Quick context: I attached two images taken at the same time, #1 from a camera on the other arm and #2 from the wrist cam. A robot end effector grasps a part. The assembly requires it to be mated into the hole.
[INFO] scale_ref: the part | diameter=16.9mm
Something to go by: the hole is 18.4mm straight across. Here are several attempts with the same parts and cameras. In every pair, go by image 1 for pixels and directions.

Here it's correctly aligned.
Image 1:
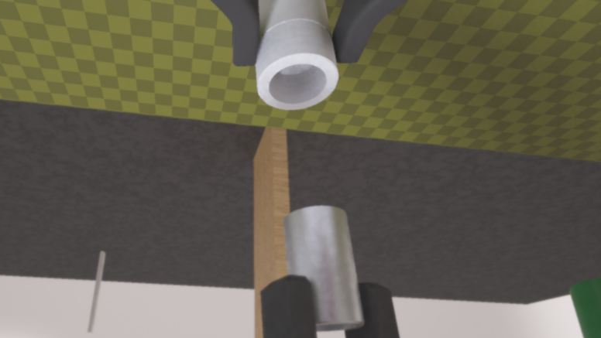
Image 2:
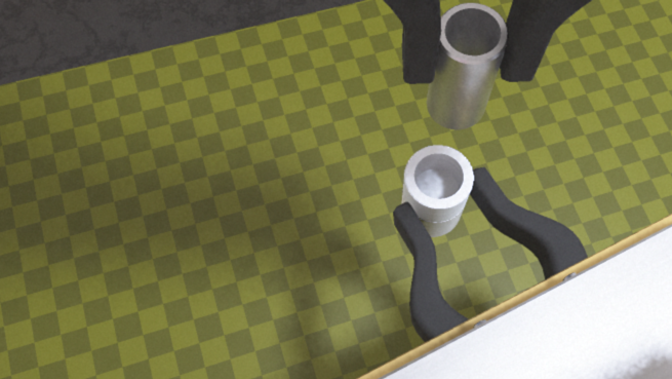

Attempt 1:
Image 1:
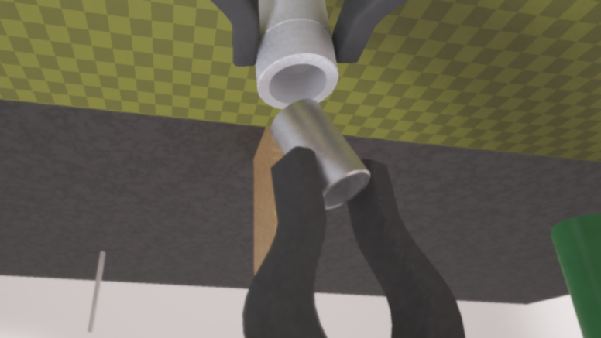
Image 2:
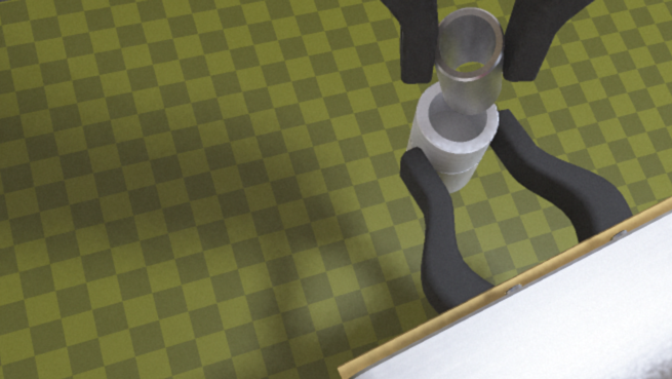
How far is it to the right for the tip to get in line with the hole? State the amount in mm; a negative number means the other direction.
1.9
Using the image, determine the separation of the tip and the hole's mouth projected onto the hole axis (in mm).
13.1

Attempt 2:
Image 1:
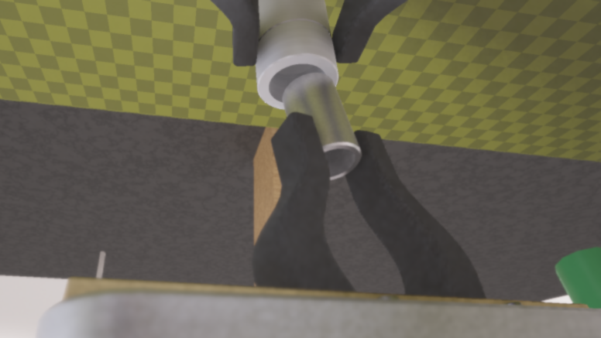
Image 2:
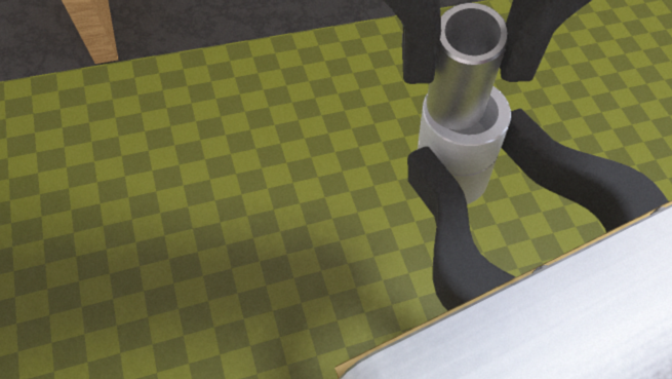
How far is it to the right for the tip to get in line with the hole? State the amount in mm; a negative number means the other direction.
-3.0
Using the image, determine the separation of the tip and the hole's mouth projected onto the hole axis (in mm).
2.9

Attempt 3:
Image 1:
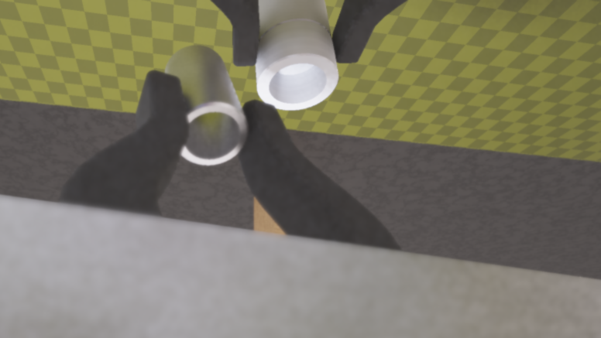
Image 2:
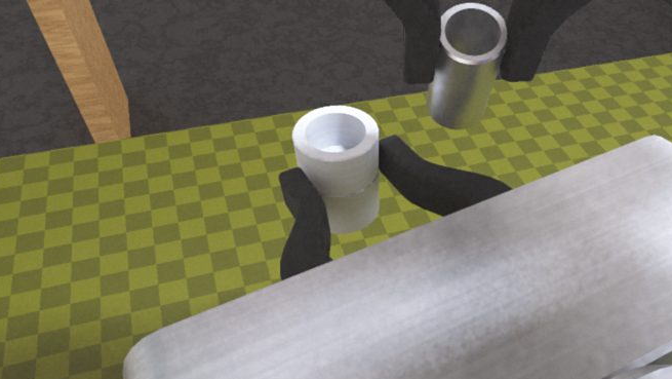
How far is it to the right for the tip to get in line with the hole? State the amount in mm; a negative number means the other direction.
29.6
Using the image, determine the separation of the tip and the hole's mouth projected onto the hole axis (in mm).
9.9
